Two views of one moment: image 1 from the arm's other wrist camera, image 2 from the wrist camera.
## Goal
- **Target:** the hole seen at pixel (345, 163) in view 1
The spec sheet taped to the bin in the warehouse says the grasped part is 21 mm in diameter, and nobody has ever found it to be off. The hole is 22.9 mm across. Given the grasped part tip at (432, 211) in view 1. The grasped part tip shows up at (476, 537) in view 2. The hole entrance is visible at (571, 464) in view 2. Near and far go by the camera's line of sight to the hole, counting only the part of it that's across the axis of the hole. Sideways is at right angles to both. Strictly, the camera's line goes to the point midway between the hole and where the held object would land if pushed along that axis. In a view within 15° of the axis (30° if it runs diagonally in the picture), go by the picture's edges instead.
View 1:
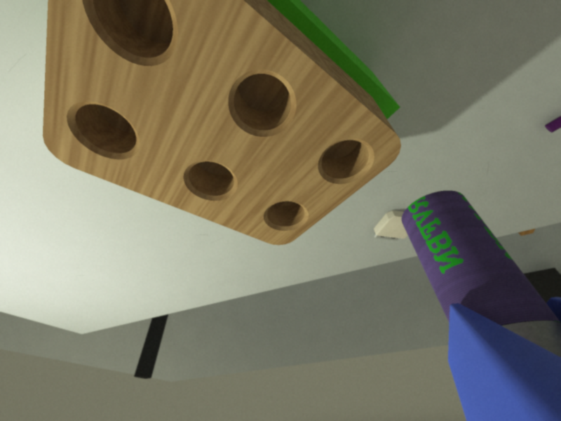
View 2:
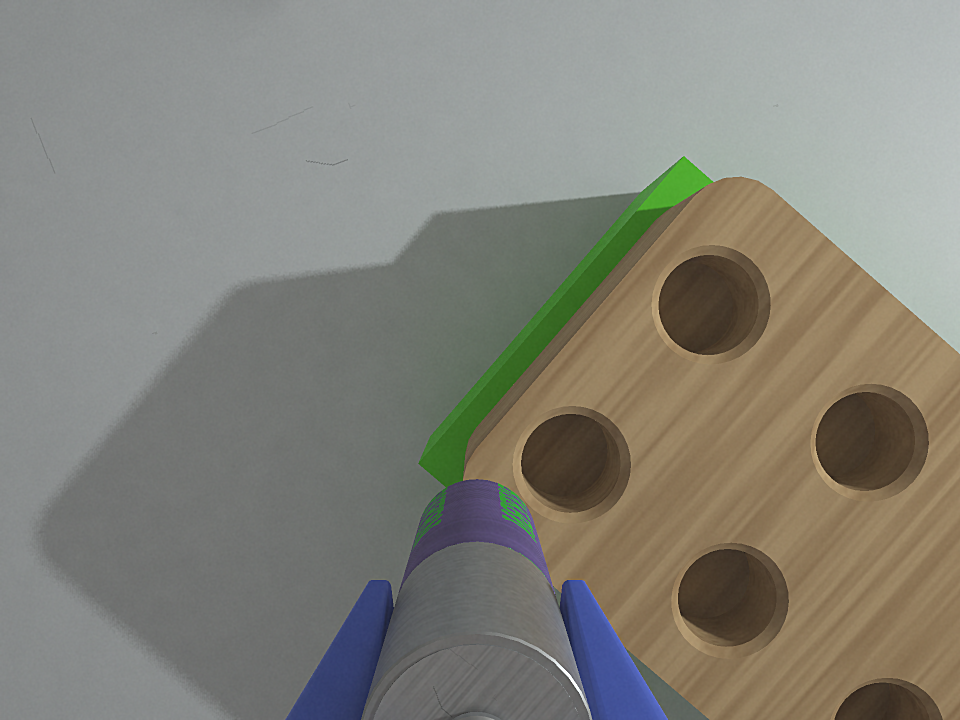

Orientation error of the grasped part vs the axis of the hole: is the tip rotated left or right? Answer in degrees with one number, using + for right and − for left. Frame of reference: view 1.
0.0
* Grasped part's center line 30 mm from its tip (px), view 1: (481, 292)
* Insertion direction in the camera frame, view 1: [-0.03, -0.74, 0.68]
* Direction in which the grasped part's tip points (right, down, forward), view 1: [-0.03, -0.74, 0.68]
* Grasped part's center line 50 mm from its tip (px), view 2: (476, 655)
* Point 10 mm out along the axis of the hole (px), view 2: (577, 473)
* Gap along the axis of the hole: 39.3 mm
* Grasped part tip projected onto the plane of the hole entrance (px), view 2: (476, 491)
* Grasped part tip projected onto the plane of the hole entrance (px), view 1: (394, 148)
